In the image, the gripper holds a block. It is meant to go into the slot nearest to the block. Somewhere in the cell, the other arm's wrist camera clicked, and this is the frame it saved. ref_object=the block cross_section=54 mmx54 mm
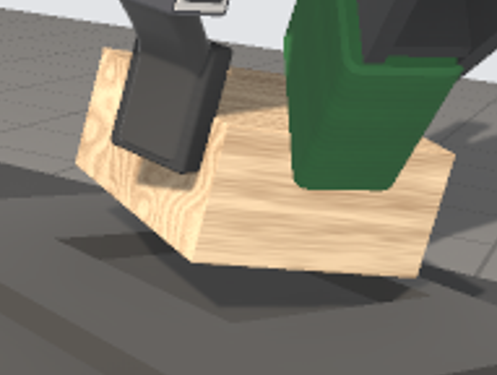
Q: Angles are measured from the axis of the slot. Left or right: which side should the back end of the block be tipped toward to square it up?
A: Left
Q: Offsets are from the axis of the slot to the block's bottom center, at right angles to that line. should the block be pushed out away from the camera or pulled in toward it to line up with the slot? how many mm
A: pulled in toward the camera, 7.8 mm
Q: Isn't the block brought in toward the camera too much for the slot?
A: No
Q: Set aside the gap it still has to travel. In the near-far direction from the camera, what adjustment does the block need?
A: Move it nearer the camera.
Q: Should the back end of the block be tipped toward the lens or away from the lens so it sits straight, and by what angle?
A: Away from the lens, 3°
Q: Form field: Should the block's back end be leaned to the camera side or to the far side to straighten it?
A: The back end should be leaned 3° to the far side.
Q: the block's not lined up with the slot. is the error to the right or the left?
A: to the left
